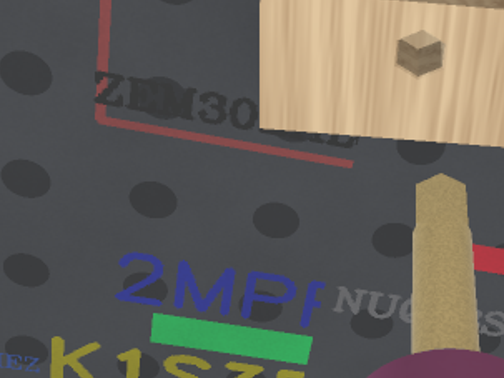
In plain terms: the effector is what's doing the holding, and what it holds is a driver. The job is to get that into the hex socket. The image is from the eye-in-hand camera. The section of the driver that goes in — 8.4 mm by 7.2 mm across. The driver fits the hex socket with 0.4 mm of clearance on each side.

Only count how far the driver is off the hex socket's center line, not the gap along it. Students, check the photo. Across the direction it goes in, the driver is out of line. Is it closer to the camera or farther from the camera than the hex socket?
Farther

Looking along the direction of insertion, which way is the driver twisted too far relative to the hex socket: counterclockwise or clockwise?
counterclockwise

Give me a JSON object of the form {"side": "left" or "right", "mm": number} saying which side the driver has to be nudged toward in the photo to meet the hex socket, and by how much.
{"side": "left", "mm": 2.7}

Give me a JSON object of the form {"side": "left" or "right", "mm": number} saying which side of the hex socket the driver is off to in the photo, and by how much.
{"side": "right", "mm": 2.7}
